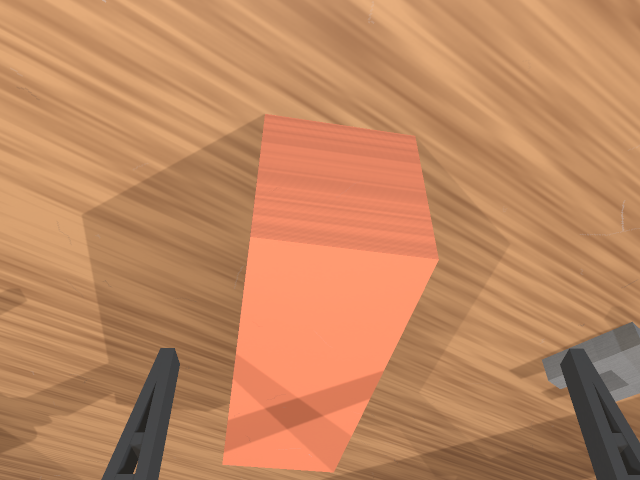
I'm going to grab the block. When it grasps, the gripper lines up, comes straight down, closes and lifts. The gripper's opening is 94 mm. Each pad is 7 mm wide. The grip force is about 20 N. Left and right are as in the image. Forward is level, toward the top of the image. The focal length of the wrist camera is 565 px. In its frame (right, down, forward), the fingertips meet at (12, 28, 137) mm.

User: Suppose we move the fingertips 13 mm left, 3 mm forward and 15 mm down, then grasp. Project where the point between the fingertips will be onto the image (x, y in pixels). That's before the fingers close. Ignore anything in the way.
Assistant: (317, 298)

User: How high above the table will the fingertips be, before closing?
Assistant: 41 mm

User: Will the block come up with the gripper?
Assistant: Yes

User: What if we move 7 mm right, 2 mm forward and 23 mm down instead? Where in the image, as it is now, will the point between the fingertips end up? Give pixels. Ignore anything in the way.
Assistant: (392, 275)

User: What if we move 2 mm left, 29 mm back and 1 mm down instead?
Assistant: (356, 411)

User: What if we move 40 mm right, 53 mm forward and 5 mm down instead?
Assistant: (608, 174)
